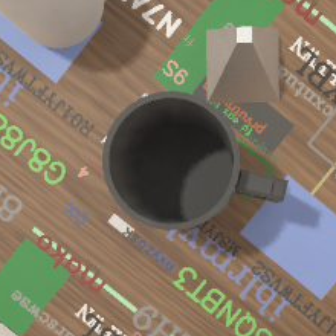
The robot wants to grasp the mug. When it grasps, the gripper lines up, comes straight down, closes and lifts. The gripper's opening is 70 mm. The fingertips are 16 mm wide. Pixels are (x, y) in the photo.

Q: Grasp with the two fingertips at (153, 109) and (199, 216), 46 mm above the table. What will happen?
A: A finger hits the mug on the way in.
